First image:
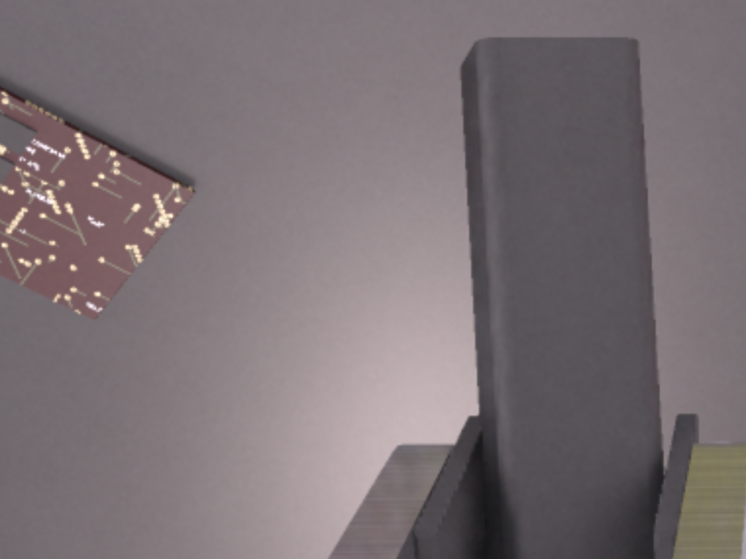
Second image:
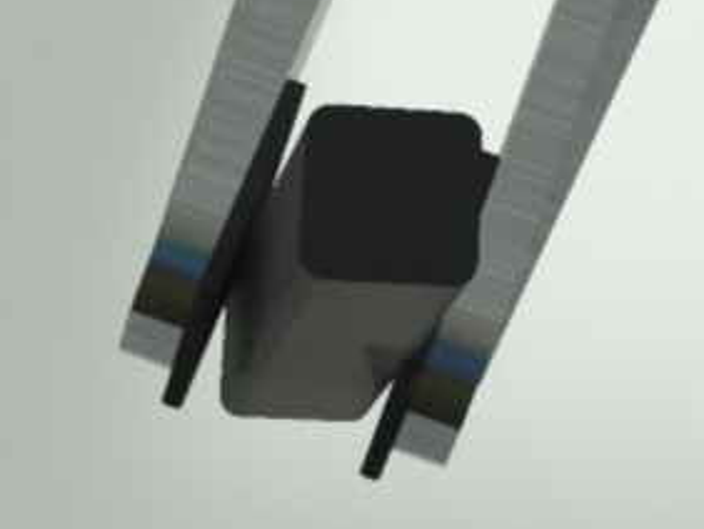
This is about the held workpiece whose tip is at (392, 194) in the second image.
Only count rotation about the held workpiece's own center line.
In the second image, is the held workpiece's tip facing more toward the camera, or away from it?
Toward

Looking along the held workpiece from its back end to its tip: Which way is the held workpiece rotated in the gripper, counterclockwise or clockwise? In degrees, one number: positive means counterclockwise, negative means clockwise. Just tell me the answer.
-18
